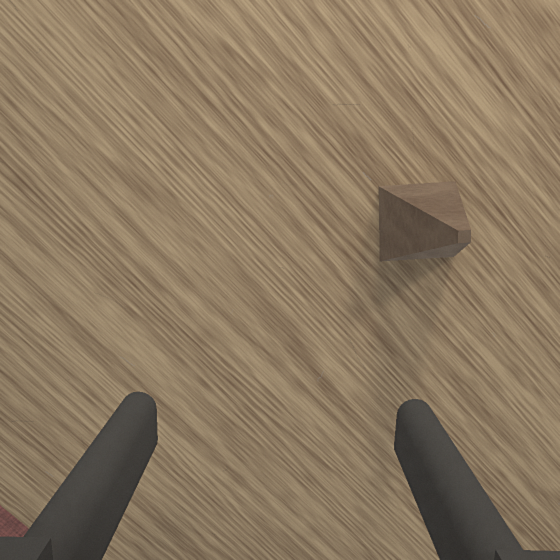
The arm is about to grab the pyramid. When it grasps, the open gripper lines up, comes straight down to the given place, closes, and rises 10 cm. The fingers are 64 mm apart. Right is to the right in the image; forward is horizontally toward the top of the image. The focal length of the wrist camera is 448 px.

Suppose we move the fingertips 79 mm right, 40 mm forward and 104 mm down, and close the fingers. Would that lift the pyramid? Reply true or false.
true
